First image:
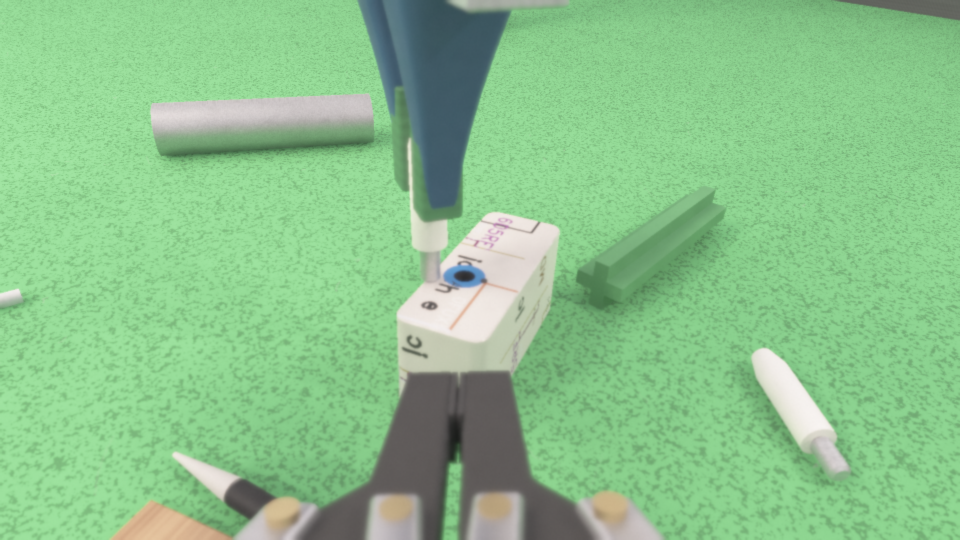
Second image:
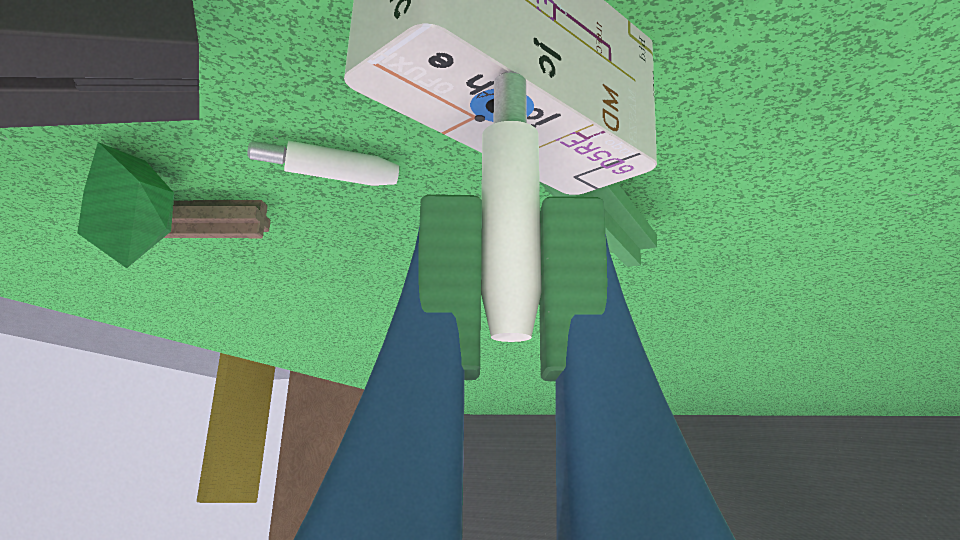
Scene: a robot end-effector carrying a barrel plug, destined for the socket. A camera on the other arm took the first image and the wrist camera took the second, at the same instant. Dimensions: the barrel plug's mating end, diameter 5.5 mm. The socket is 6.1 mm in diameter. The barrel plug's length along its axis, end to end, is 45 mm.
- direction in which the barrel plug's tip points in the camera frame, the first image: [-0.02, 0.86, 0.52]
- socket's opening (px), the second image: [502, 106]
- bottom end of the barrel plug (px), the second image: [510, 78]
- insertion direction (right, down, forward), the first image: [-0.04, 0.84, 0.54]
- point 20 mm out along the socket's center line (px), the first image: [466, 211]
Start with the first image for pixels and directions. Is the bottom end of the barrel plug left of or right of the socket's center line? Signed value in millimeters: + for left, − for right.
9.2
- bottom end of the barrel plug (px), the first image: [430, 279]
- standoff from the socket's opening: 0.2 mm
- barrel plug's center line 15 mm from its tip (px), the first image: [429, 229]
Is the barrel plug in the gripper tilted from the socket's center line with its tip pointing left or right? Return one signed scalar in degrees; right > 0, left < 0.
1
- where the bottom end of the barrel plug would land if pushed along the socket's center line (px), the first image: [430, 279]
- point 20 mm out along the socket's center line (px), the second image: [498, 207]
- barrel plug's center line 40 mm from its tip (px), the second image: [511, 305]
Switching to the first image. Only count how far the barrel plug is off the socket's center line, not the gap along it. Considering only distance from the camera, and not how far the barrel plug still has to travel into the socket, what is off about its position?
It is too close to the camera
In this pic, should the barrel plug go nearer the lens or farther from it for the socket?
Farther
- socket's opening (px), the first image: [464, 276]
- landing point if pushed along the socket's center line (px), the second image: [510, 76]
